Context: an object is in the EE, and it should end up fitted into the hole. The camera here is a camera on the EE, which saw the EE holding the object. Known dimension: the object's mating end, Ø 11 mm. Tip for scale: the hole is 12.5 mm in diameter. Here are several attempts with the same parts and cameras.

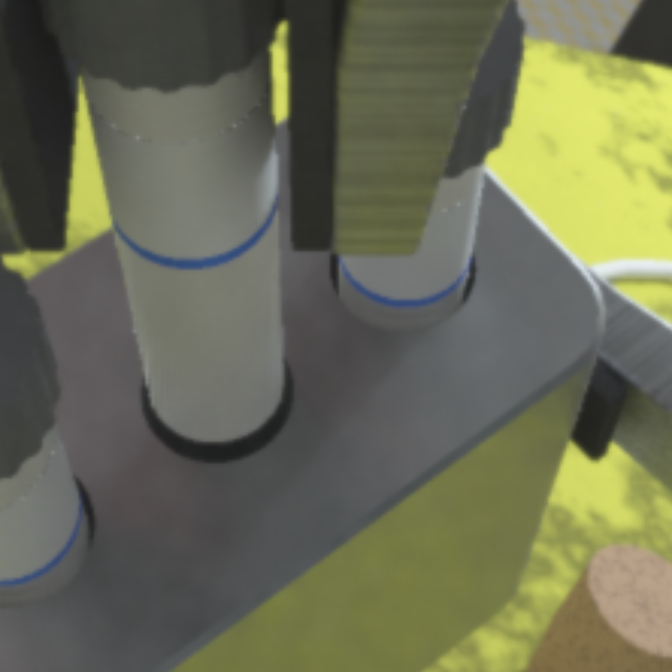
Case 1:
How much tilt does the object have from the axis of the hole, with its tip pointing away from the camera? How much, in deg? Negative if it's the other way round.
0

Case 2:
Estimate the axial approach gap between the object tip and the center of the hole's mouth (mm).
1

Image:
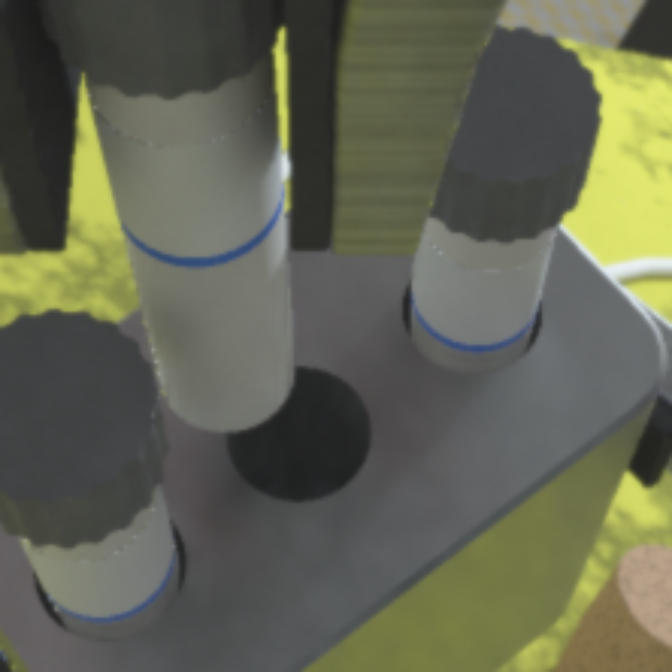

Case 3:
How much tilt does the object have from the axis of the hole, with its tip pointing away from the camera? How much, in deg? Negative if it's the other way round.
1

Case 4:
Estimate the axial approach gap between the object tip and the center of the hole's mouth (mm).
9

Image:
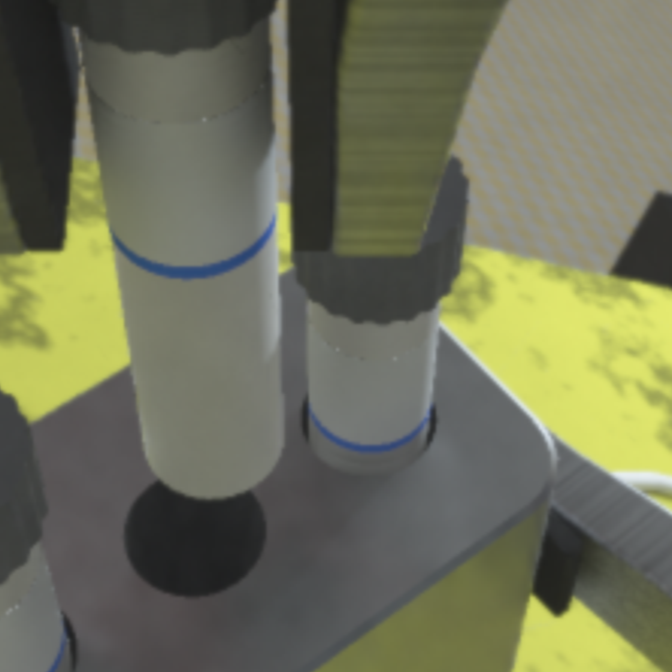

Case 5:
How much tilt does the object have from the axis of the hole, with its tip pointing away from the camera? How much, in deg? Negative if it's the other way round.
0

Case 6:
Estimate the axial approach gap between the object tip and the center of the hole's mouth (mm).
16

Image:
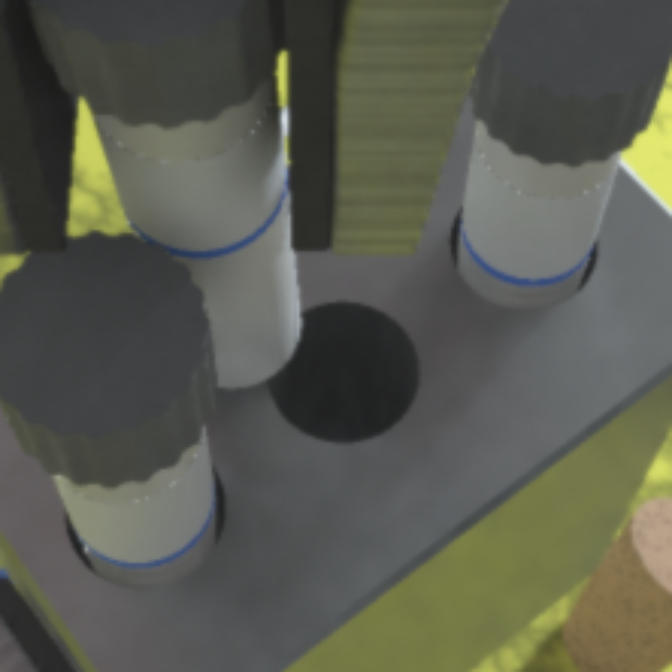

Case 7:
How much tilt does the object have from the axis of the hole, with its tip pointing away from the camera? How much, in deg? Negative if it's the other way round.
6

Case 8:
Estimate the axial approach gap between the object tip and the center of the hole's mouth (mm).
1

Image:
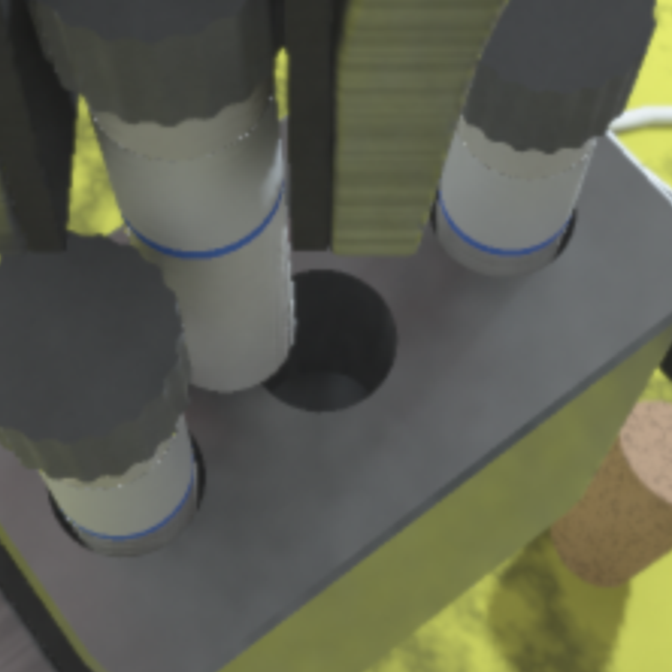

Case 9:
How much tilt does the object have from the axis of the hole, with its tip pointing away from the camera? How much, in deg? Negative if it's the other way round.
0

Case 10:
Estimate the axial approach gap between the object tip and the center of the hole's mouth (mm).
0

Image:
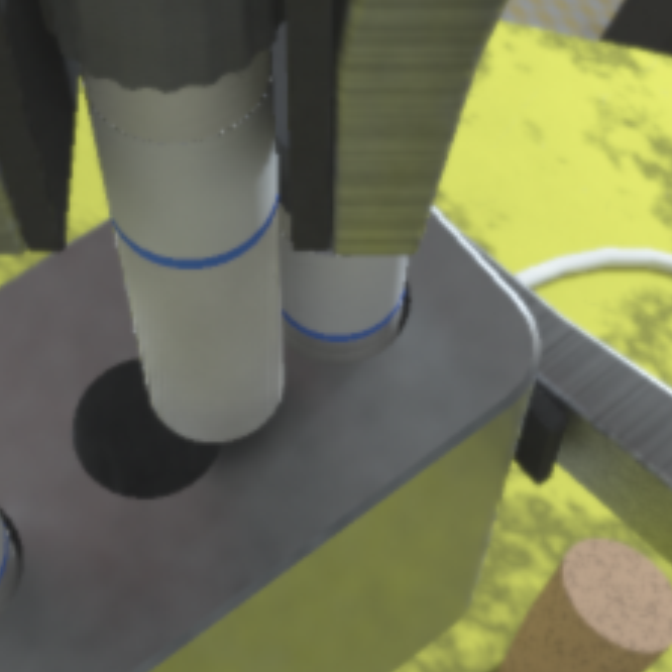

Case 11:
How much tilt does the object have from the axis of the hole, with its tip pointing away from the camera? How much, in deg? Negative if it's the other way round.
-1

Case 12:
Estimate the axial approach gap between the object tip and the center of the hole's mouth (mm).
3

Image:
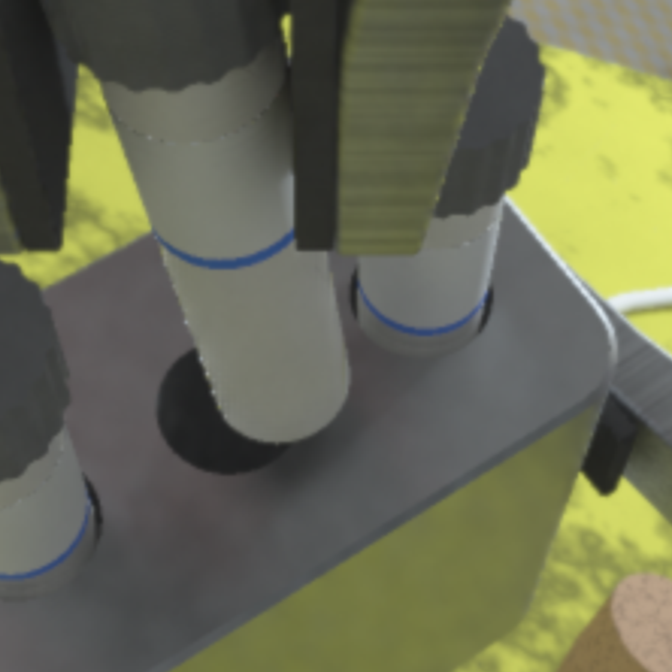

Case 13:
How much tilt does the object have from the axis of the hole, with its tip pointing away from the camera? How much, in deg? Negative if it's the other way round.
-1

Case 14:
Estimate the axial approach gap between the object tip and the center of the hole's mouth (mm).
5

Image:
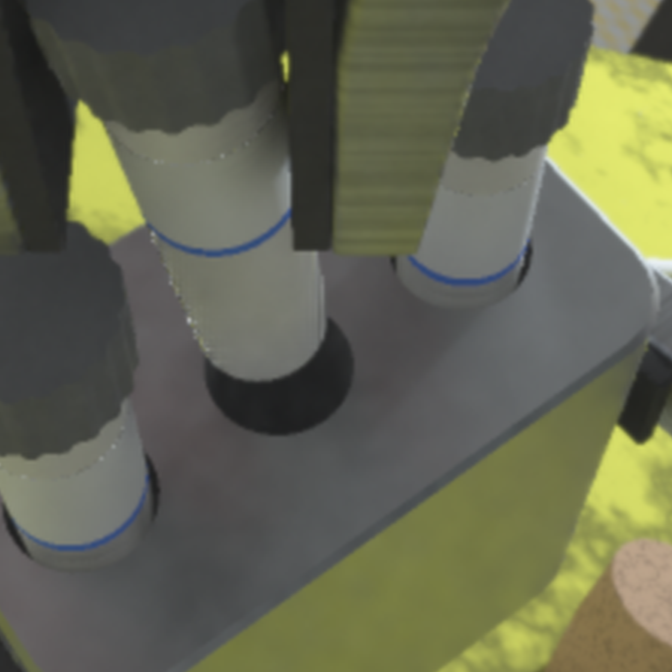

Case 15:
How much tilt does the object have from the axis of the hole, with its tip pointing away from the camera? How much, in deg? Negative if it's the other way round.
8

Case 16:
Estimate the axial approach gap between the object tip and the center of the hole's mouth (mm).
4
